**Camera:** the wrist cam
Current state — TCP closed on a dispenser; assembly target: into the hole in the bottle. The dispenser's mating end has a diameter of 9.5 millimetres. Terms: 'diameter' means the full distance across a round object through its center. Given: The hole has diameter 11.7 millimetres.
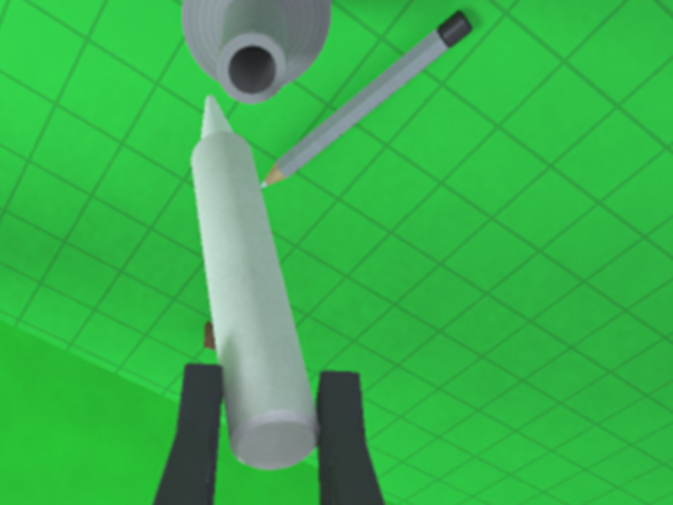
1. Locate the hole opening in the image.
(252, 70)
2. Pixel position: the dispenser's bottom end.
(210, 99)
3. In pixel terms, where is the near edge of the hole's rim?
(255, 45)
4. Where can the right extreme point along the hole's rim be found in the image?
(276, 73)
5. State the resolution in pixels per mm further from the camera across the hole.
4.2
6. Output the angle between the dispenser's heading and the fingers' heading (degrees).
9.0 degrees
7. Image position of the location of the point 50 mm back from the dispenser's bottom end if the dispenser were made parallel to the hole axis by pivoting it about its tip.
(191, 220)
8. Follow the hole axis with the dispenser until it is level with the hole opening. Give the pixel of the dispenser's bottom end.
(212, 82)
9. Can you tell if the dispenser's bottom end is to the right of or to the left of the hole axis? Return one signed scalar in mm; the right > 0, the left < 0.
-9.2
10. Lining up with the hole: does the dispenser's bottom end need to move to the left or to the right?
Right
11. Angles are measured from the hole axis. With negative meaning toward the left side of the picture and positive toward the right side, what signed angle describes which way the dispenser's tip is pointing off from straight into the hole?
-8.9°
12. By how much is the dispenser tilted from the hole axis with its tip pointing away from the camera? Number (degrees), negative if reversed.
1.0
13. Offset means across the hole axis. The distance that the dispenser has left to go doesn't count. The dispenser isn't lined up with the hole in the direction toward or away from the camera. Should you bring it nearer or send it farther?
Nearer
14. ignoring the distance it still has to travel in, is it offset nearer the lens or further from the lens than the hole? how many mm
further from the lens, 4.1 mm
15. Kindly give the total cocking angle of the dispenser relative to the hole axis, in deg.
9.0 degrees
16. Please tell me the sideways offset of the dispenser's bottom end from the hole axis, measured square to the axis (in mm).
10.0 mm
